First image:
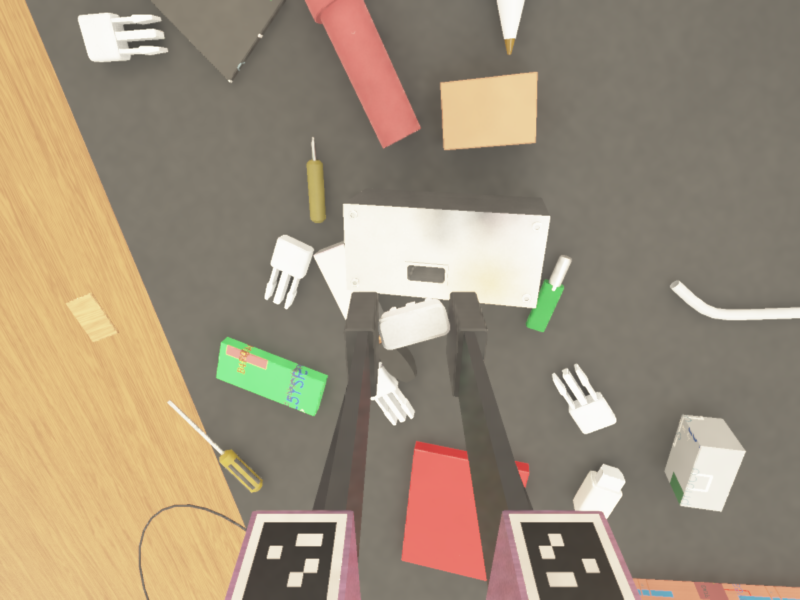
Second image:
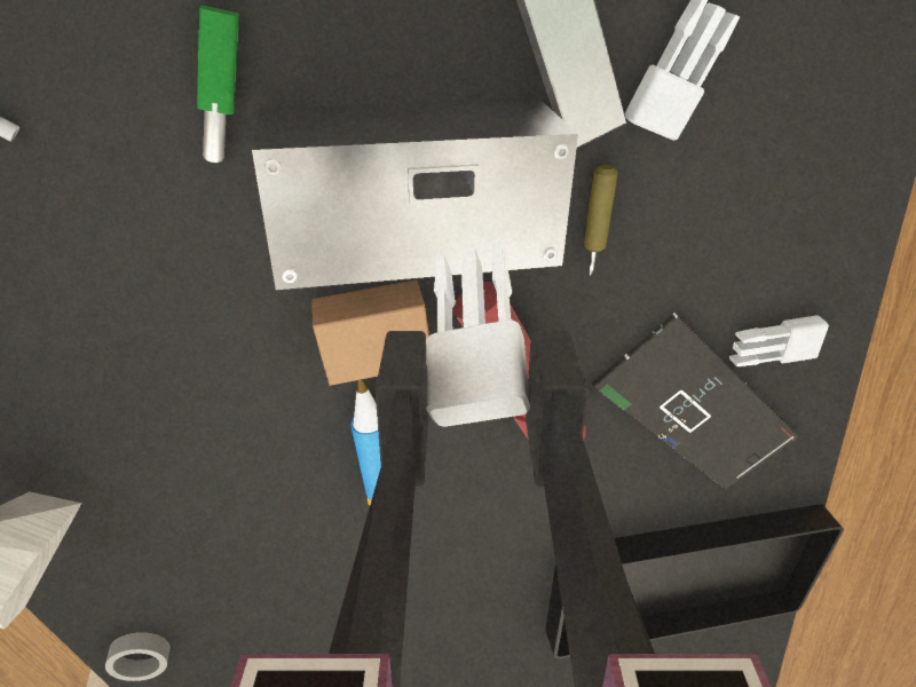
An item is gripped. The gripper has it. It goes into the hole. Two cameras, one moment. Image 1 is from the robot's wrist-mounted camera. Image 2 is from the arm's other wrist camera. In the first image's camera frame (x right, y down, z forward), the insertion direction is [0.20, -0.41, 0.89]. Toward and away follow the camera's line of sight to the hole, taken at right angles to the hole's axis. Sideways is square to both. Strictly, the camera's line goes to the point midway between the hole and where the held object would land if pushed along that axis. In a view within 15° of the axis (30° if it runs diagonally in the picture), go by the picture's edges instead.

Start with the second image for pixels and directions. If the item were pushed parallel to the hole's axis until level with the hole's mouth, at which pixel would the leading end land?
[440, 189]
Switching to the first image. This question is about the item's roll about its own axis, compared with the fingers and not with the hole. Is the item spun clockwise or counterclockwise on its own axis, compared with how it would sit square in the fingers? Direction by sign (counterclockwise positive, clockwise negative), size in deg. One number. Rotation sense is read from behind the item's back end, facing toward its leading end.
16
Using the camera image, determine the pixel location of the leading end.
[412, 311]
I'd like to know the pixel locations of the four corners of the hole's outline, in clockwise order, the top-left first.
[407, 264], [445, 267], [444, 283], [406, 280]
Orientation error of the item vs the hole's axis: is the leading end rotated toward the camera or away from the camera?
Away
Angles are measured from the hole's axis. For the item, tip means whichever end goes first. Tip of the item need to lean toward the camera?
Yes
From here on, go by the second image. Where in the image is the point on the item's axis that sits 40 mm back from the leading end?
[477, 382]
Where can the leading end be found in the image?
[471, 257]
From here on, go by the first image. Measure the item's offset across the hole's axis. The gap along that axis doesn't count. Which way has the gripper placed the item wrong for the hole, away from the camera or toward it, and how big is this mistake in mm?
Toward the camera, 2 mm.
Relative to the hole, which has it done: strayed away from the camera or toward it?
toward
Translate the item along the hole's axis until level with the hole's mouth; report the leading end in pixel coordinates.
[428, 272]
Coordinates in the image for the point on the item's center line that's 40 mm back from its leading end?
[413, 323]
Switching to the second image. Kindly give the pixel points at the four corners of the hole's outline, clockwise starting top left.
[412, 173], [475, 169], [474, 196], [413, 200]
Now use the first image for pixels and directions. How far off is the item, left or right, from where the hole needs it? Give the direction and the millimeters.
1 mm right
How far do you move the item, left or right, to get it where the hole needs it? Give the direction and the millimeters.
1 mm left
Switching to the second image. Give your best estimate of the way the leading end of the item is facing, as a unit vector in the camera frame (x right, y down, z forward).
[-0.02, -0.82, 0.57]
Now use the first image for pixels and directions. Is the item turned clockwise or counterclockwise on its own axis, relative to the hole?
Counterclockwise
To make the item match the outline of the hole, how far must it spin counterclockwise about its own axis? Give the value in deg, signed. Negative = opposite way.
-19
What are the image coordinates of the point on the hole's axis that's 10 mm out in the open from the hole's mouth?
[423, 281]
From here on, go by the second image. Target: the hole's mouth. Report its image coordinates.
[444, 185]
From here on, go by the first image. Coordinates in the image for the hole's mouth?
[425, 274]
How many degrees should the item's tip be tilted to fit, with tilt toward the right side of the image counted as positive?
3°
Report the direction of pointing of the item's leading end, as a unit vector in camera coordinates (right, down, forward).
[0.02, -0.09, 1.00]
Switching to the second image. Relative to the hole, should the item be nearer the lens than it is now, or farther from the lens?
Nearer
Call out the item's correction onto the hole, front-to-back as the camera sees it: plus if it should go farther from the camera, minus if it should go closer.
-1 mm
